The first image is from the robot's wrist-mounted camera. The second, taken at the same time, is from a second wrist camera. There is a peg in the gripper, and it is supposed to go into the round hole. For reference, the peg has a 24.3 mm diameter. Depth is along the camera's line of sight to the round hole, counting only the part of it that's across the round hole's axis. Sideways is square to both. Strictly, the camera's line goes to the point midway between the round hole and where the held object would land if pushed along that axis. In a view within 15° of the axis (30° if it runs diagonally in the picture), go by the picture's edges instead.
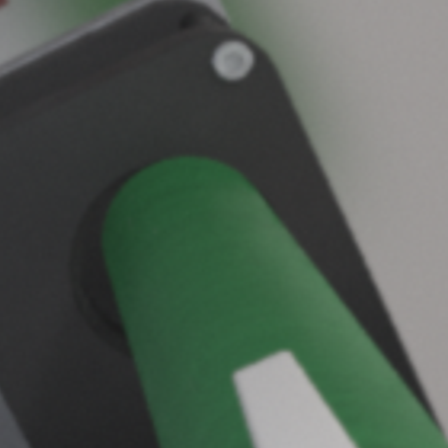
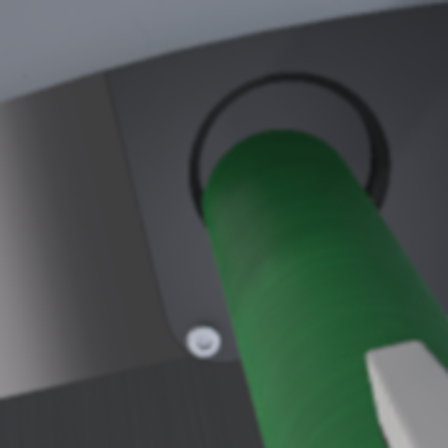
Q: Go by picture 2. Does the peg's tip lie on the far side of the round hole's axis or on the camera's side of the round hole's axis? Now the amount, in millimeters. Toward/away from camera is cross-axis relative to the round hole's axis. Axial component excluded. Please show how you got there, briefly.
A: Picture 2: tip at [277, 199], round hole at [289, 171]
Picture 1: tip at [184, 235], round hole at [178, 265]
Let g be the gap along the axis, d the offset away from picture 2's camera, and s the offset to the right in picture 2
s ≈ -3.5 mm
In picture 2 it looks 3.2 mm out along the axis: 0.27 g + 0.96 d + 0.03 s = 3.2
In picture 1 it looks -3.4 mm out along the axis: 0.34 g - 0.93 d + 0.16 s = -3.4
Solving: g = 0.6 mm, d = 3.3 mm
Answer: 3.3 mm to the far side

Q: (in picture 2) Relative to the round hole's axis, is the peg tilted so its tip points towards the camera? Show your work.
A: Tip at [277, 199]
50 mm back along its center line: [330, 316]
If it were straight, that would be at [321, 305]
The difference has a component of 13.7 px away from the camera
At about 7.47 px/mm, that's 13.7 / 7.47 = 1.8 mm
Its back end leans asin(1.8 / 50) = 2° that way, so its tip points towards the camera
Answer: yes

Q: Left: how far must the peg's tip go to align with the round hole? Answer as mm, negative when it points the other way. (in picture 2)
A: -3.5

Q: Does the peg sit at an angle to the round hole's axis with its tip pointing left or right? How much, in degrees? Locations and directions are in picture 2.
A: 0°
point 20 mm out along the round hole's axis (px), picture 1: [201, 309]
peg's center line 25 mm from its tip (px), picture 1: [209, 284]
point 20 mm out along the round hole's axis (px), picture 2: [305, 205]
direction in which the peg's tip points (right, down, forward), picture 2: [0.02, -0.29, 0.96]
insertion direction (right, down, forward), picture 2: [0.04, -0.26, 0.96]
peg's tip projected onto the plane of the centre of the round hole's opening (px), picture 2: [277, 198]
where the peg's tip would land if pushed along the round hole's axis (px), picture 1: [184, 234]

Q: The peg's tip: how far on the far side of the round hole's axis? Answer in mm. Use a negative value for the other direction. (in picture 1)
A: -3.8

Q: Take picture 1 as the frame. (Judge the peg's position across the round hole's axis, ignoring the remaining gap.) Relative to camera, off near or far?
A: Near

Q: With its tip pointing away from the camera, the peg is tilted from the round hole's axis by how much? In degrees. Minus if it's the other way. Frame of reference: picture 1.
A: 2

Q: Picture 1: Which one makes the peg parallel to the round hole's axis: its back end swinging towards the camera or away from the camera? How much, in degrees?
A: 2° away
